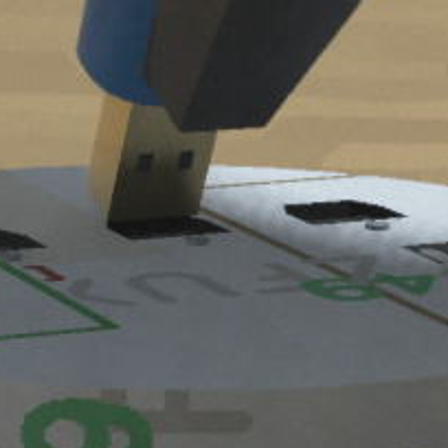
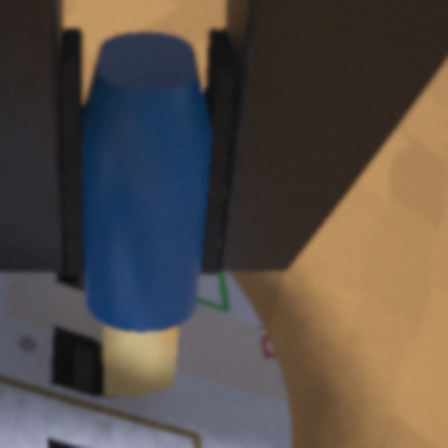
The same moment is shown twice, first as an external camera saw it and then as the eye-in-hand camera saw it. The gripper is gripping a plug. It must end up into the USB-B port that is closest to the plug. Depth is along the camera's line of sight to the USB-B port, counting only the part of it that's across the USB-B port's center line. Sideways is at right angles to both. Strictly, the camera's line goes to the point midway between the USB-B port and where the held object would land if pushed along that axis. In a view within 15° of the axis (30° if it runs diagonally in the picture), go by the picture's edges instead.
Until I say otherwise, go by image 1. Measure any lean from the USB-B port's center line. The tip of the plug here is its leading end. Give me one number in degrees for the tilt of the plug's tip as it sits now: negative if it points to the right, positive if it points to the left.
+10°
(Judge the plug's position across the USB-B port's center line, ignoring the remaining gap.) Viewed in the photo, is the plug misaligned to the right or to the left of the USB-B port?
Left
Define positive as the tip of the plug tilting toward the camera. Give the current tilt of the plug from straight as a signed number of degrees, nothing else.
-23
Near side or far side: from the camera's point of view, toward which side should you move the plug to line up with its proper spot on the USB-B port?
Near side
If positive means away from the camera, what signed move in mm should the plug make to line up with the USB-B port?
-4.8 mm
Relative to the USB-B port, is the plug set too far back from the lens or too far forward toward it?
Too far back from the lens, 4.8 mm.
